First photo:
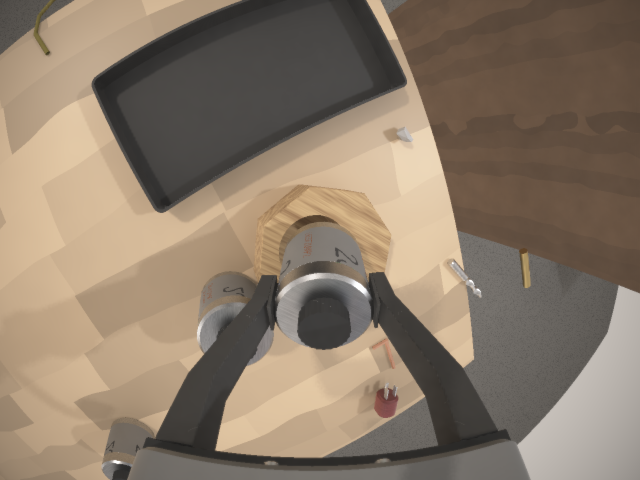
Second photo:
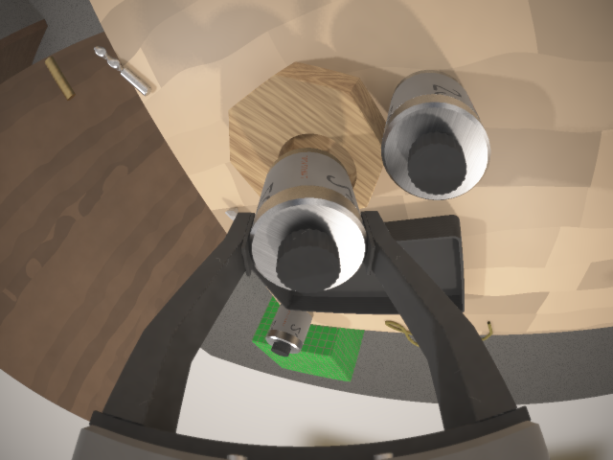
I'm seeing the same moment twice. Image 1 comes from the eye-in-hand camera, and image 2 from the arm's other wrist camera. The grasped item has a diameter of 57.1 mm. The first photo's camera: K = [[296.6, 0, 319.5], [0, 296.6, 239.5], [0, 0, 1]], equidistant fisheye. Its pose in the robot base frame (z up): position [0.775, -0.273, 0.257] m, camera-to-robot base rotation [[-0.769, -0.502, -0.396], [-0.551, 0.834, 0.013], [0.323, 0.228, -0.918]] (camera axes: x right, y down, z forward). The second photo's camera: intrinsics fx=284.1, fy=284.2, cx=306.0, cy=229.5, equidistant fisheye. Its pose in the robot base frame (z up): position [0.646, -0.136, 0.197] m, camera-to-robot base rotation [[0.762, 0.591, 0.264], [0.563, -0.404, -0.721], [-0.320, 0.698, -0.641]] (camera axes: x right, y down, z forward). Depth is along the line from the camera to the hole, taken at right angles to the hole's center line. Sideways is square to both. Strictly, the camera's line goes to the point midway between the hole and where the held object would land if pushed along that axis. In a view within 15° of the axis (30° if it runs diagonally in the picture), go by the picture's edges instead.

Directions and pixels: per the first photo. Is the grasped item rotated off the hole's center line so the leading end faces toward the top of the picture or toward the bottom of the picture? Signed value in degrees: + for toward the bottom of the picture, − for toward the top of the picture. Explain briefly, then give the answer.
Leading end at (322, 255)
50 mm back along its center line: (323, 295)
If it were straight, that would be at (349, 278)
The difference has a component of 16.5 px toward the bottom of the picture
At about 1.5 px/mm, that's 16.5 / 1.5 = 11.0 mm
Its rear end leans asin(11.0 / 50) = 13° that way, so its leading end points toward the top of the picture
So: -13

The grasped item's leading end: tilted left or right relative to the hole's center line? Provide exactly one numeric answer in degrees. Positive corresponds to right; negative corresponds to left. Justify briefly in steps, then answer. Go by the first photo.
Leading end at (322, 255)
50 mm back along its center line: (323, 295)
If it were straight, that would be at (349, 278)
The difference has a component of 23.9 px left
At about 1.54 px/mm, that's 23.9 / 1.54 = 15.5 mm
Its rear end leans asin(15.5 / 50) = 18° that way, so its leading end points right
So: 18
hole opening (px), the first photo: (314, 251)
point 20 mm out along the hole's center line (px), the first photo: (322, 258)
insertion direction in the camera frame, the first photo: [-0.32, -0.23, 0.92]
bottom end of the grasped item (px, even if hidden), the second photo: (307, 186)
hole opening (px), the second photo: (316, 170)
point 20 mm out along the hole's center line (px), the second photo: (307, 187)
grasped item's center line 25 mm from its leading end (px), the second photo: (307, 205)
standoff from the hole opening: 18.1 mm
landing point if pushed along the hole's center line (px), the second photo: (315, 172)
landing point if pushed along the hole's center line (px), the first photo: (315, 249)

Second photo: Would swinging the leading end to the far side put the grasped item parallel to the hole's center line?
no

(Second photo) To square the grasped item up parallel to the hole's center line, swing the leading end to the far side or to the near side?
near side
